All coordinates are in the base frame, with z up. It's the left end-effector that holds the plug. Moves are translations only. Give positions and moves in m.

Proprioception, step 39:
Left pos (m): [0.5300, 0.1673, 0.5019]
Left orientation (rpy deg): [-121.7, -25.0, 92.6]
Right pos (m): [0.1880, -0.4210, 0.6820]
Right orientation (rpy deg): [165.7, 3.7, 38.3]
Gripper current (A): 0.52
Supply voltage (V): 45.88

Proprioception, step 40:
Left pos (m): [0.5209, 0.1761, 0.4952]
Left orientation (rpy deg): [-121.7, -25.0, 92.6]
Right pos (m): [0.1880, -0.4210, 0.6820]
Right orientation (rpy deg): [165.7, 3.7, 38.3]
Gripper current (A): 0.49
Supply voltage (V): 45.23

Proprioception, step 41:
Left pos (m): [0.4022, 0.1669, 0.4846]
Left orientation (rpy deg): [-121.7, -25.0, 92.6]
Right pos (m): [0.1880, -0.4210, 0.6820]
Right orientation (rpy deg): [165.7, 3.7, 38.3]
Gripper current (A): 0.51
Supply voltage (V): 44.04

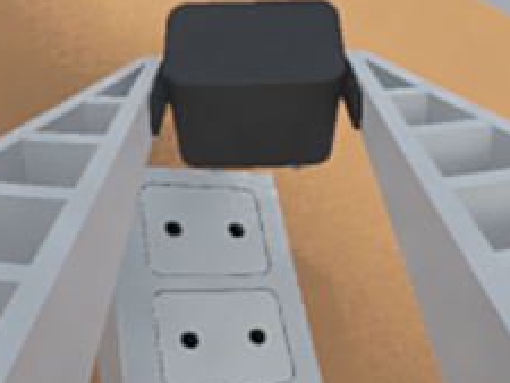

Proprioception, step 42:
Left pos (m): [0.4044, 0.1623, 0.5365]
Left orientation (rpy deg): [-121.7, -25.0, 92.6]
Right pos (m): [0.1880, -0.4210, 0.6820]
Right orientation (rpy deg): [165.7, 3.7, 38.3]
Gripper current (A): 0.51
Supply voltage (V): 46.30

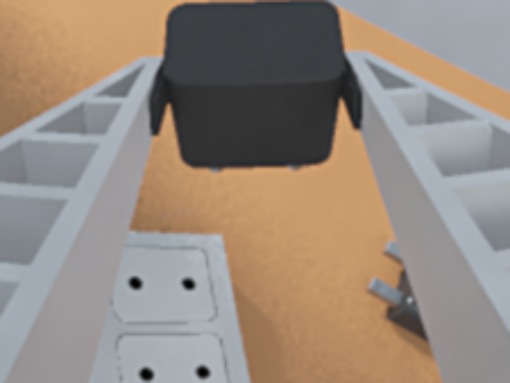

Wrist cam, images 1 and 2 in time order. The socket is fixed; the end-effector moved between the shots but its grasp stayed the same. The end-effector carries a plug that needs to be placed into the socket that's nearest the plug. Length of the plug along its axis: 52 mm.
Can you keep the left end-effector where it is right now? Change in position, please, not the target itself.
[0.0000, 0.0000, 0.0000]
